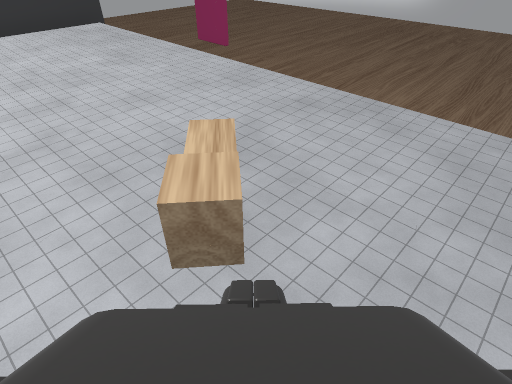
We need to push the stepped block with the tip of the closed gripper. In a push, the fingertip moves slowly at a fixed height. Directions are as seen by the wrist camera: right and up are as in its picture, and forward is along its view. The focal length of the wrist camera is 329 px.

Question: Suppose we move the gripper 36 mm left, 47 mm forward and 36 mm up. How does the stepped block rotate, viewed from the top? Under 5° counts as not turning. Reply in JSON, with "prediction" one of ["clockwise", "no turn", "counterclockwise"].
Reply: {"prediction": "clockwise"}

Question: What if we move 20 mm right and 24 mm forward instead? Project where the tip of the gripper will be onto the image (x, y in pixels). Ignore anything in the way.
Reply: (294, 287)

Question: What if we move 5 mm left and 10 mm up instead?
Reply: (240, 280)

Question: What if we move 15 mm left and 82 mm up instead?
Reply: (218, 108)
